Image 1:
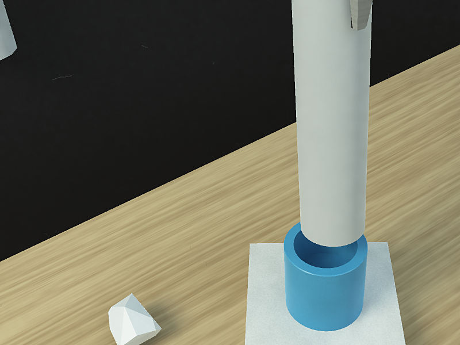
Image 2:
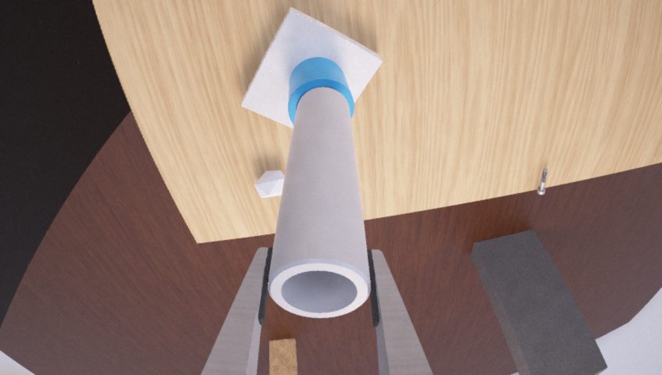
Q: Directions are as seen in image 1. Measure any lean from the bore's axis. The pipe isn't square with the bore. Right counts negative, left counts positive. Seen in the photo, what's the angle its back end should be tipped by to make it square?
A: -2°
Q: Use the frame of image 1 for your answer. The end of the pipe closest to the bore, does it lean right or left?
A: It leans right.
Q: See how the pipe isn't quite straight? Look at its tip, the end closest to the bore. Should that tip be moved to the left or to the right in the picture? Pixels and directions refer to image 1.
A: Left
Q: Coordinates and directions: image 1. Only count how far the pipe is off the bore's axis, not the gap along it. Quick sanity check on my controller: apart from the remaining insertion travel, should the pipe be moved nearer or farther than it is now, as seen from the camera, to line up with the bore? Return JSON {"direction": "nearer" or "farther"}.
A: {"direction": "nearer"}
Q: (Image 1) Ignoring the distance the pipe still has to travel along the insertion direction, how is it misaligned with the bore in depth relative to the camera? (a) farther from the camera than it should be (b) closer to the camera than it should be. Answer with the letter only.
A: a
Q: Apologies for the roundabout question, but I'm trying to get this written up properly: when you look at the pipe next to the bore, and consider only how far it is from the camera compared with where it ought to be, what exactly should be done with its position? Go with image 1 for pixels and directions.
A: Move it closer to the camera
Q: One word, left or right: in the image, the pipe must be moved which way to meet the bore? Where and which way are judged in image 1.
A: left
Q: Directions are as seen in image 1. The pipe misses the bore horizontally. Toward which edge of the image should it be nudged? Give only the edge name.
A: left
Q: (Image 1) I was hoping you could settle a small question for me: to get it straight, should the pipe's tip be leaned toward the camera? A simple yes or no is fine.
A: No
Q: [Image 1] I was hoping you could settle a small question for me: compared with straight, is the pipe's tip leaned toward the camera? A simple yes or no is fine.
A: Yes
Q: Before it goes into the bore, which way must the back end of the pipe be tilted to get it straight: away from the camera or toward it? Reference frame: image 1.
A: The back end must be tilted 5° toward the camera.
